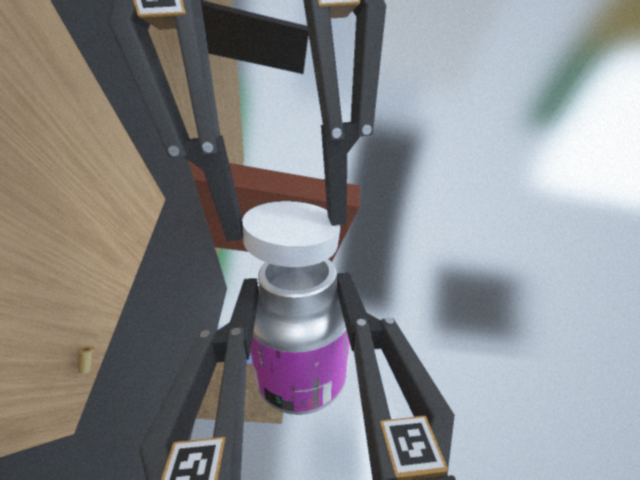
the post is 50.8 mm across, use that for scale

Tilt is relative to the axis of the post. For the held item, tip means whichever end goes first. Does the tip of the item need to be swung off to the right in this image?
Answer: Yes.
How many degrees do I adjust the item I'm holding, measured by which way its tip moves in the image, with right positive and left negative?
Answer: 5°
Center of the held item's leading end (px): (291, 239)
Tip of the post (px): (297, 270)
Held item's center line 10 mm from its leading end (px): (292, 225)
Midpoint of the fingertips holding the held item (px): (287, 227)
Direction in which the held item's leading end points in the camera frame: [-0.10, 0.86, 0.50]
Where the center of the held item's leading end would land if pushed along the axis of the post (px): (293, 271)
